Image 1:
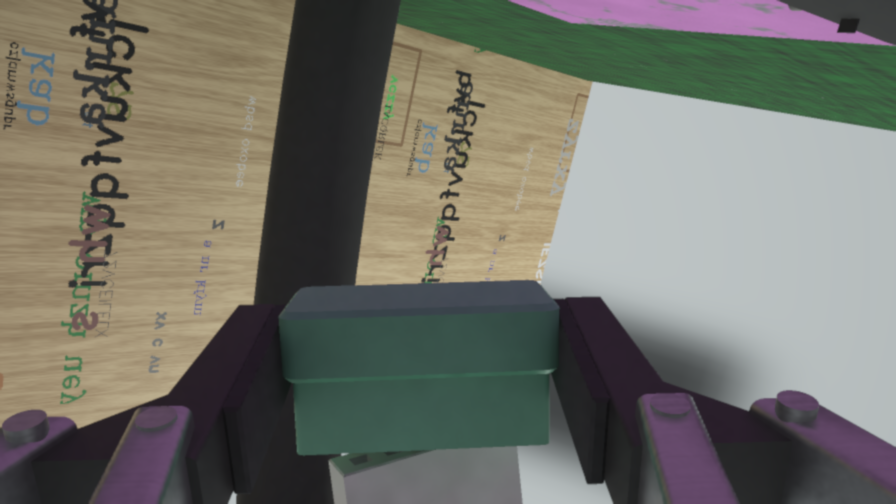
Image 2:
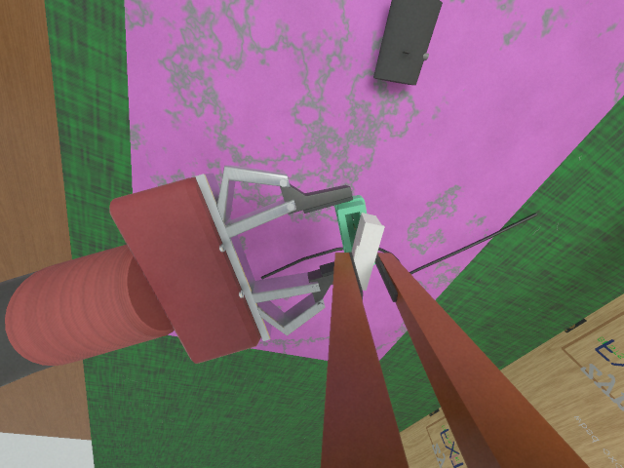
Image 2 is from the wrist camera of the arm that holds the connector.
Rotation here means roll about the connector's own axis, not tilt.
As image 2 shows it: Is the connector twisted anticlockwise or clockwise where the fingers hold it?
clockwise

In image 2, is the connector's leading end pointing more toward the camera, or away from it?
away

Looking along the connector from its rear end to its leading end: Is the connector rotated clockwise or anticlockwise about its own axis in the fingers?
clockwise

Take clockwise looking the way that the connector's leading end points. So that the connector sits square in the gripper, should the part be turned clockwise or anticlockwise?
anticlockwise

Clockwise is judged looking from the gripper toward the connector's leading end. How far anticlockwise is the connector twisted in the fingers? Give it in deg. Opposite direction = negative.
-11

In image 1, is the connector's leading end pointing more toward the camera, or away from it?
toward
